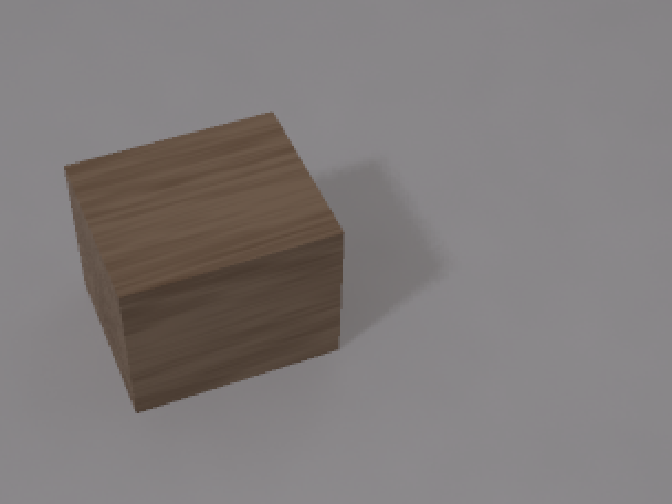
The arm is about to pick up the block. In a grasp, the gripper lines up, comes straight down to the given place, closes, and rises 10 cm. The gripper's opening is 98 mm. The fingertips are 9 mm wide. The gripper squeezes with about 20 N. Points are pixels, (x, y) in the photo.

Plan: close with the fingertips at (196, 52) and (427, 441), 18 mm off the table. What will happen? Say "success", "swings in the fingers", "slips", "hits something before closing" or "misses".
success
